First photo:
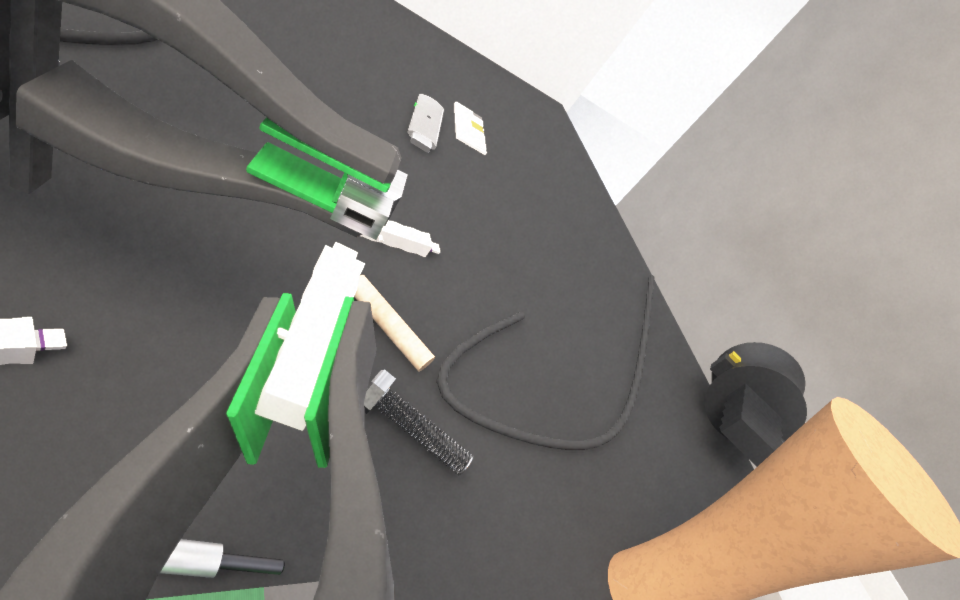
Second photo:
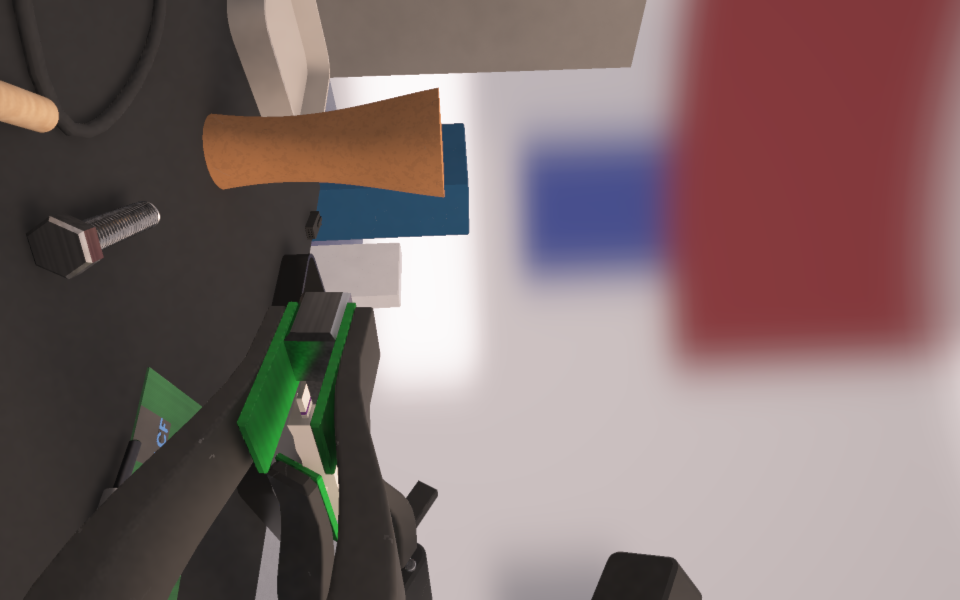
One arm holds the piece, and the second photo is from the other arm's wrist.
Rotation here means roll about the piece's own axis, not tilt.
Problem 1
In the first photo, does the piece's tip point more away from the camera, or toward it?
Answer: Away
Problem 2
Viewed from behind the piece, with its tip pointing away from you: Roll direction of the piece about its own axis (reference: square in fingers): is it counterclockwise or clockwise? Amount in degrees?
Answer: 29.1° clockwise
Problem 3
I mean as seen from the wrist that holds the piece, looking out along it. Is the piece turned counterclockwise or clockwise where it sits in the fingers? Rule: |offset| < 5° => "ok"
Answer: Clockwise
